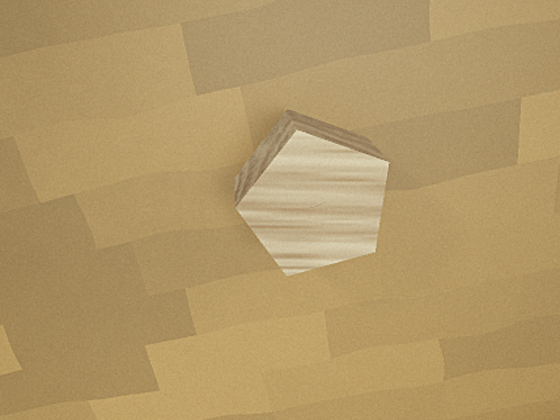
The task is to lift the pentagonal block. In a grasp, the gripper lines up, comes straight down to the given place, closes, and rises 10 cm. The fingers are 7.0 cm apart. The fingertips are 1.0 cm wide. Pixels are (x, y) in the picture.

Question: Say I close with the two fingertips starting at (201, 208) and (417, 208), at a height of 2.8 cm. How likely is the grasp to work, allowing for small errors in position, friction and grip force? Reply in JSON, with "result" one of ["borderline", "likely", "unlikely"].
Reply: {"result": "borderline"}
